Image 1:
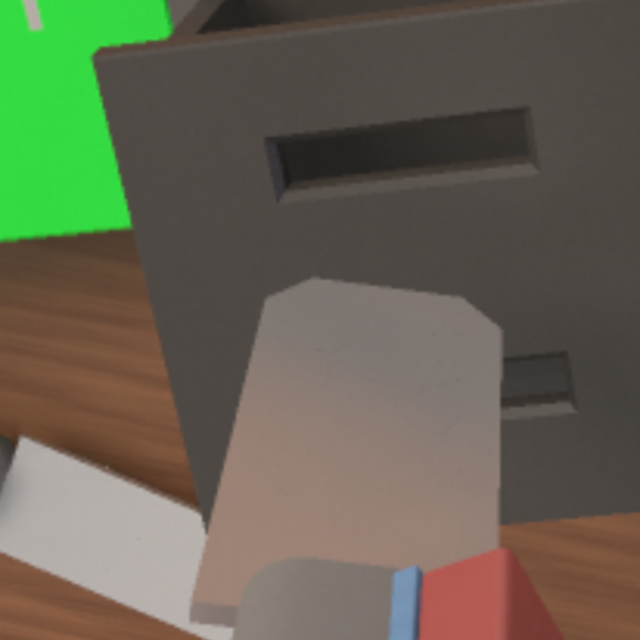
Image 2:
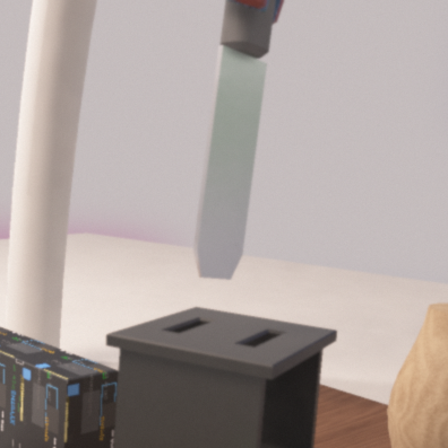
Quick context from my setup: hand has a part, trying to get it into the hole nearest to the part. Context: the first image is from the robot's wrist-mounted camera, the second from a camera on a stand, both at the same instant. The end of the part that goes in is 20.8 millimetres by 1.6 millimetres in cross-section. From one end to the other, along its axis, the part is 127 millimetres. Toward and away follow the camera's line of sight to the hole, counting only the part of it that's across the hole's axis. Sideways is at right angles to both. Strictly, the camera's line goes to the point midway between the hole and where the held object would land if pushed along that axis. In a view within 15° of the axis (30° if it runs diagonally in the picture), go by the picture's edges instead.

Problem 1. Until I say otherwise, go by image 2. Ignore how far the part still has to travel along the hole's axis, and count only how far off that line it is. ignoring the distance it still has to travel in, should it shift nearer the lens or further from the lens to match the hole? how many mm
further from the lens, 4 mm
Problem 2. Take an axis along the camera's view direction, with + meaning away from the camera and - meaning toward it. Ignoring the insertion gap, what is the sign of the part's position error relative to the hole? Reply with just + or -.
-
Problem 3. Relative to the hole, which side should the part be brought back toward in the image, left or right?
Left
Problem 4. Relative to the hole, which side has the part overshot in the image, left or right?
Right
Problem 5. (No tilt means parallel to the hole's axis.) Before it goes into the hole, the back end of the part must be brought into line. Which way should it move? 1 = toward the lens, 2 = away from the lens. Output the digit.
1
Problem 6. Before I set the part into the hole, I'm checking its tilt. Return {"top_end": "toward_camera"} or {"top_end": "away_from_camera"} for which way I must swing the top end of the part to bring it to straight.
{"top_end": "toward_camera"}
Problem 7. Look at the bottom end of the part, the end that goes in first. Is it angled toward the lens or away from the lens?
toward
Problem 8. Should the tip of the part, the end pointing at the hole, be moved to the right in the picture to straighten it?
Yes
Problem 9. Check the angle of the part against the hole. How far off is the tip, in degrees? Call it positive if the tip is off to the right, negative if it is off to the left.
-3°
